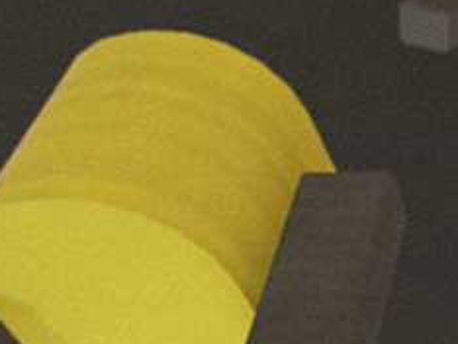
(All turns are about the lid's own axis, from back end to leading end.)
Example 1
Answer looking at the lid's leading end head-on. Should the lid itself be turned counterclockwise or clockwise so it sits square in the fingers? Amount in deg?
counterclockwise, 7°

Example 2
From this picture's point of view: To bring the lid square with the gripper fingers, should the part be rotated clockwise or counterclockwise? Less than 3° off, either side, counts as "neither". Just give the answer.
clockwise
